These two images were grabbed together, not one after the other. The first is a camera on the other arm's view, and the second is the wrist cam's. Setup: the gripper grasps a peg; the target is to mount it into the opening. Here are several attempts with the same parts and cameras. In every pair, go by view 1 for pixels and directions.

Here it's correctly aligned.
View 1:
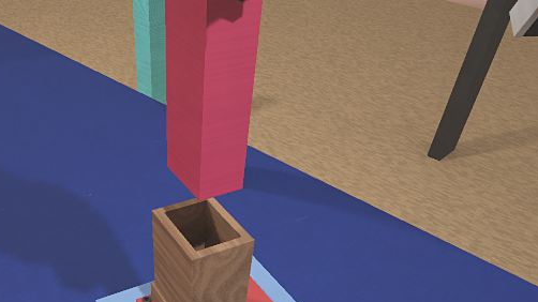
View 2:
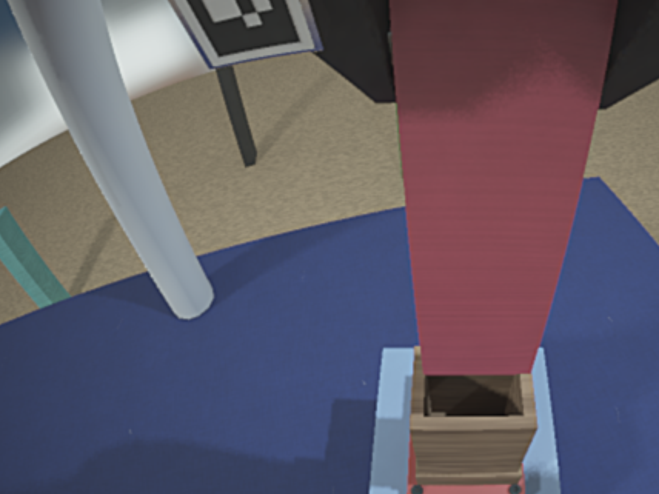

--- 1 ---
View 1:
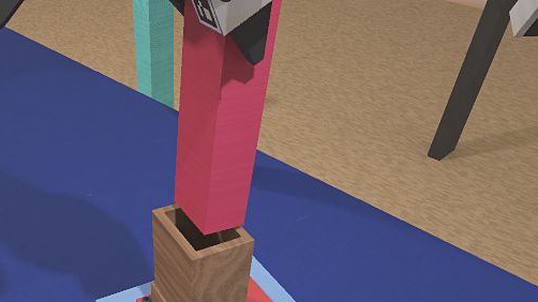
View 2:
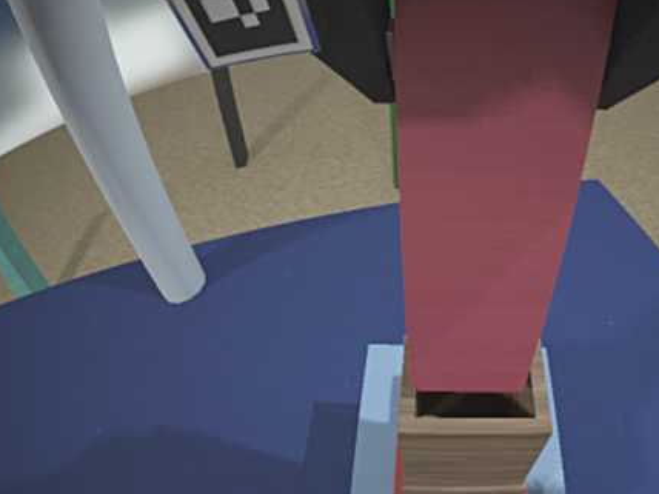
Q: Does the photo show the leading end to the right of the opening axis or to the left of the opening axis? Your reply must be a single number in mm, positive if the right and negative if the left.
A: 3.1

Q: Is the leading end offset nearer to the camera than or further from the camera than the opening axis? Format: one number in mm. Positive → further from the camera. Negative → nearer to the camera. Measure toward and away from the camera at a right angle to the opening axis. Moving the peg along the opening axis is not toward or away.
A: 5.0

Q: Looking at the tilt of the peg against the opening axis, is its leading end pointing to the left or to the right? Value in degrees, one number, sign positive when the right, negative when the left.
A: -3

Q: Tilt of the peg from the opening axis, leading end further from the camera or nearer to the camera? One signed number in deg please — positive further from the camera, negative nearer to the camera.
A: -2

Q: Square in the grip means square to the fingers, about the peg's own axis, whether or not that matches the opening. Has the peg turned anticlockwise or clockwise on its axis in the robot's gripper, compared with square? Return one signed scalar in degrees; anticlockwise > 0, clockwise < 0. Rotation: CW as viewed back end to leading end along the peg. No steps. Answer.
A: 0

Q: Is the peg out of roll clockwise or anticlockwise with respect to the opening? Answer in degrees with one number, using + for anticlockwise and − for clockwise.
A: 0

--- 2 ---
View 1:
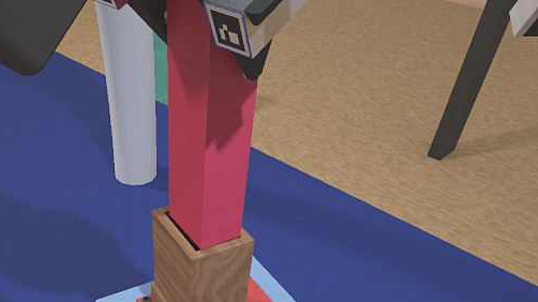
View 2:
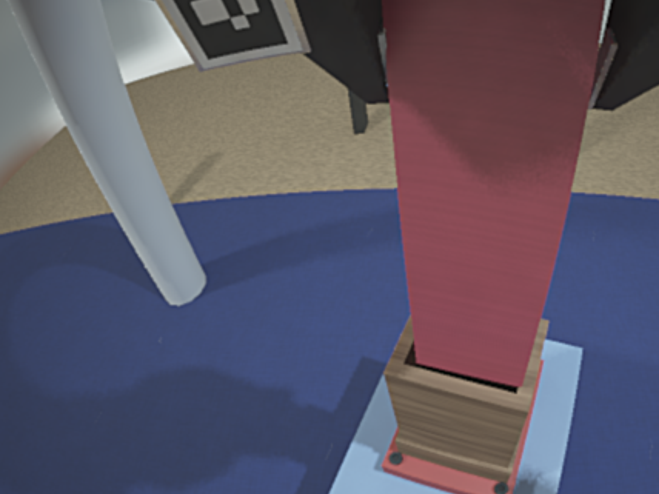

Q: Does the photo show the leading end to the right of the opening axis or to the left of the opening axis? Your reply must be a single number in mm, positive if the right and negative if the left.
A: 1.2

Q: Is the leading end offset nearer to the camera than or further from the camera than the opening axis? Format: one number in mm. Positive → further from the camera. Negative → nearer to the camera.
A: -2.1

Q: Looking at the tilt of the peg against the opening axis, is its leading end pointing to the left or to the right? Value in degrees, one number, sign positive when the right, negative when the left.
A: 0

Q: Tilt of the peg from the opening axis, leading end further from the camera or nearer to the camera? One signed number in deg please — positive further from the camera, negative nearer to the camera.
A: 0

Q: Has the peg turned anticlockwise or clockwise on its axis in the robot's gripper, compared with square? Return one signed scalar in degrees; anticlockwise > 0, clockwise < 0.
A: -15

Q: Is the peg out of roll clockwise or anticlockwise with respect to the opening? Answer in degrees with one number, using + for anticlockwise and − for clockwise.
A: 2

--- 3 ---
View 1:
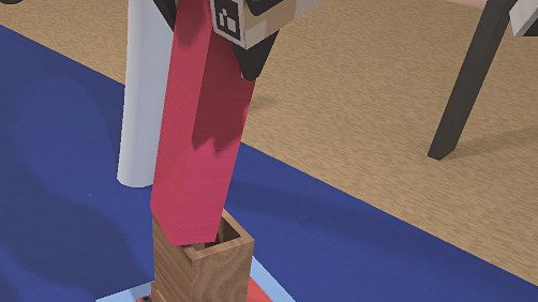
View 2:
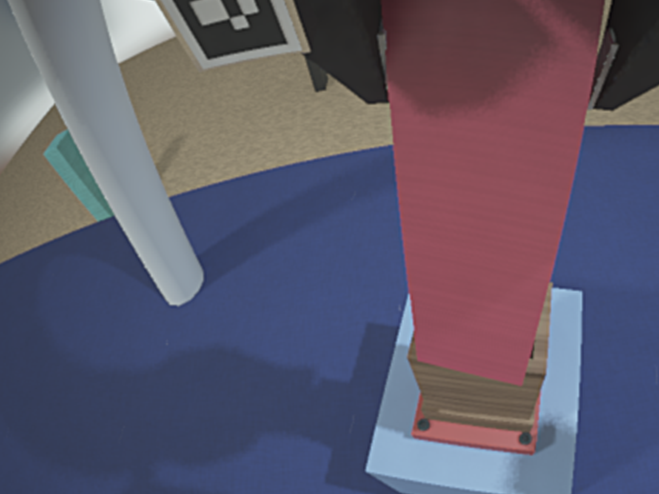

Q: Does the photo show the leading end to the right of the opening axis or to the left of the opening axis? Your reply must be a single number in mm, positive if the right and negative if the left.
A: -11.1

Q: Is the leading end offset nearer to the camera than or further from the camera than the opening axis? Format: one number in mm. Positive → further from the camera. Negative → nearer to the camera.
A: -6.0

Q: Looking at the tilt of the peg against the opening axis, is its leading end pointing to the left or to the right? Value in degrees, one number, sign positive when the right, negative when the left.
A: -9

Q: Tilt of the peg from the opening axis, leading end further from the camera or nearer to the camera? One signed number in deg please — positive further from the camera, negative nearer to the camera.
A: -2

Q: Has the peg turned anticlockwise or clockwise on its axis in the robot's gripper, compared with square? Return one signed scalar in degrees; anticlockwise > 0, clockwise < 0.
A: -16

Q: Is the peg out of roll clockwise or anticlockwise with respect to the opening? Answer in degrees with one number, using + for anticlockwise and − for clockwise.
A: -6

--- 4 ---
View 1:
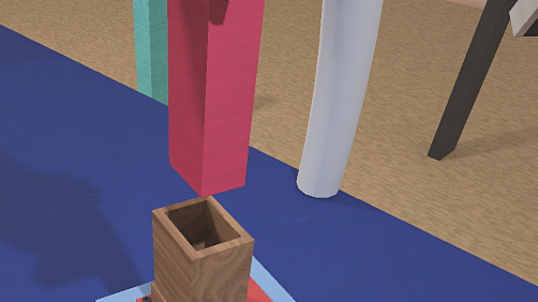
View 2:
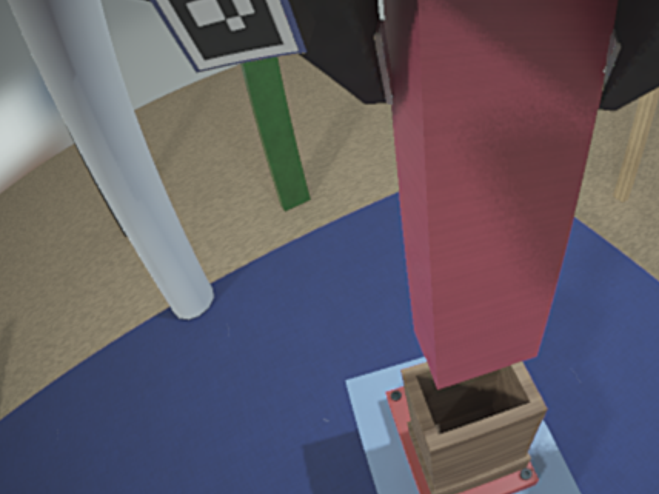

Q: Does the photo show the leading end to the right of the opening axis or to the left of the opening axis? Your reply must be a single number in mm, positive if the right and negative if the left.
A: 0.9

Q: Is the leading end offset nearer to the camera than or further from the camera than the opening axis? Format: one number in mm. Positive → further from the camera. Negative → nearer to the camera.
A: 0.6

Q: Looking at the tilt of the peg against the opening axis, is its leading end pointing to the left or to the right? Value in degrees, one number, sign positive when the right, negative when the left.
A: 0

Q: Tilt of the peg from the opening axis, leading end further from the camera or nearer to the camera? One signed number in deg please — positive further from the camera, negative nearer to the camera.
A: 0

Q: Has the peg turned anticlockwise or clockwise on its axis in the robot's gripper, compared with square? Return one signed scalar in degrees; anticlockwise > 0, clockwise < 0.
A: 20

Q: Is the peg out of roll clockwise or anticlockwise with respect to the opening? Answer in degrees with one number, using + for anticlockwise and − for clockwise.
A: 0

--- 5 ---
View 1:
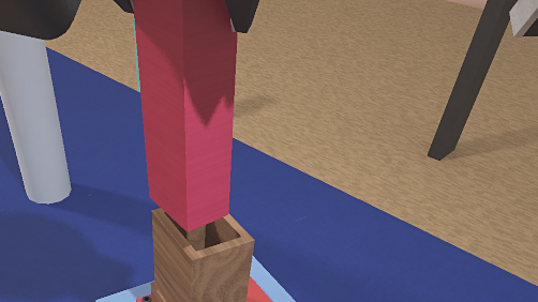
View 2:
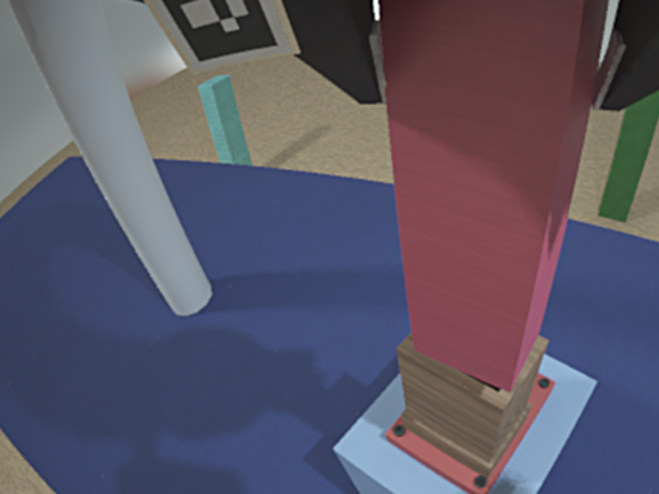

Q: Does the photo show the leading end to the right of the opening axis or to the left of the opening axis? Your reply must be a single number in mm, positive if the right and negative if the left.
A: -7.4

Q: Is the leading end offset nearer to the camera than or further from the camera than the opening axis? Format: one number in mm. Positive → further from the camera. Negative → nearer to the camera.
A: -12.7

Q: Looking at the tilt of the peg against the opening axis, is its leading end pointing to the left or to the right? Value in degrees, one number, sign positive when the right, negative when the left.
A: 2

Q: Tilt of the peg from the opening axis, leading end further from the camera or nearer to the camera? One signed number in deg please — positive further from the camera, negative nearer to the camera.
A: 1

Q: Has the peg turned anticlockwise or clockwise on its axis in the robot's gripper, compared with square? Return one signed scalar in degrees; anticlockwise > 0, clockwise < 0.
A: -27

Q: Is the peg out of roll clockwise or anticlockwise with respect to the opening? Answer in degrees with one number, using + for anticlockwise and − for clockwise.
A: 6
